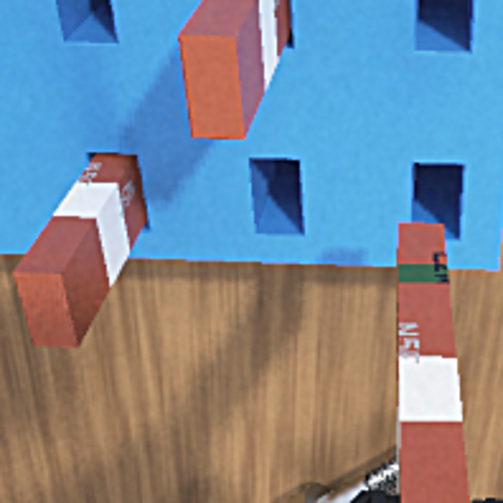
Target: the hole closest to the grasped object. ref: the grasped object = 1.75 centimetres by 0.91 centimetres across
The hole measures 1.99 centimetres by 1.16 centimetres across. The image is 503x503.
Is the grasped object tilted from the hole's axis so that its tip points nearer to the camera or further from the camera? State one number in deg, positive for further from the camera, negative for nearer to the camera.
0

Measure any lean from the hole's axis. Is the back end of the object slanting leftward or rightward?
It slants rightward.

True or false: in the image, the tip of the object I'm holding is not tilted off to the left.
False

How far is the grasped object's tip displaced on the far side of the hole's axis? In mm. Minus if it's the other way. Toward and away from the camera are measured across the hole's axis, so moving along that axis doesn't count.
-3.7
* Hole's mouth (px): [436, 204]
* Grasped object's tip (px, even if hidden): [419, 258]
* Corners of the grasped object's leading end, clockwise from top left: [400, 223], [440, 224], [436, 292], [399, 292]
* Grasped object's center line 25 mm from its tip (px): [422, 331]
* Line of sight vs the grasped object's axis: 32°
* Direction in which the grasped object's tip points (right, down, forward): [0.00, -0.59, 0.81]
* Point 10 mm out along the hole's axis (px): [435, 225]
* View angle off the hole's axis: 28°
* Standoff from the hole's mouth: 30.3 mm
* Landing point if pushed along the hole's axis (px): [422, 189]
